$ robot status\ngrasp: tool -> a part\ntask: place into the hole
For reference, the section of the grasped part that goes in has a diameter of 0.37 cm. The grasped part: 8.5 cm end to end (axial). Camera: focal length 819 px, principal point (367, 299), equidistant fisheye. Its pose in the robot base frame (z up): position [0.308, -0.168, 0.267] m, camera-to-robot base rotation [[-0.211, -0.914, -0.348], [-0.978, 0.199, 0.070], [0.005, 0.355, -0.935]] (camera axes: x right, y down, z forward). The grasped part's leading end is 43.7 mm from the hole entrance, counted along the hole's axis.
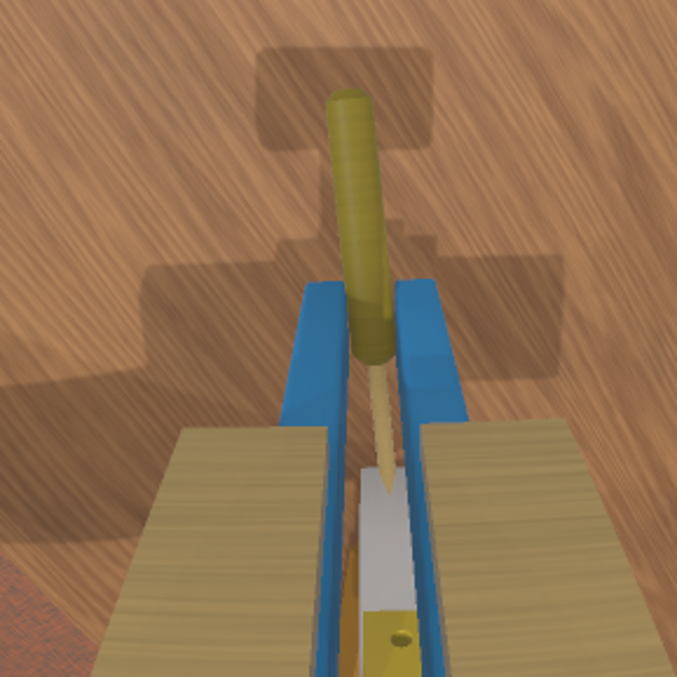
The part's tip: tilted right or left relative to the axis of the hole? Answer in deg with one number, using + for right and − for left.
5
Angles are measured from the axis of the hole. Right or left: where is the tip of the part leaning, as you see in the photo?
right
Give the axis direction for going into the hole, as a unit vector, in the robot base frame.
[-0.98, 0.19, 0.00]
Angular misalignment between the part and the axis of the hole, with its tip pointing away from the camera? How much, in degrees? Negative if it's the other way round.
-9
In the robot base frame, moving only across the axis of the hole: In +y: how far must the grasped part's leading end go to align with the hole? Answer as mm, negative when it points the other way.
-2.3
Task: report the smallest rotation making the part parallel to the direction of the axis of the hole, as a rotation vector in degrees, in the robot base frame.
[-2, -9, -4]
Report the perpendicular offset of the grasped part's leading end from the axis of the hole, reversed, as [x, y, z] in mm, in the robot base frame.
[-0.4, -2.3, 0.2]
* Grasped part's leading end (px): (389, 494)
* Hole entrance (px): (401, 638)
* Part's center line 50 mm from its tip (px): (366, 266)
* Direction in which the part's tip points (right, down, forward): [0.10, 0.97, 0.20]
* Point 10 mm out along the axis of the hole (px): (401, 609)
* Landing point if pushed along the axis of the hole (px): (391, 638)
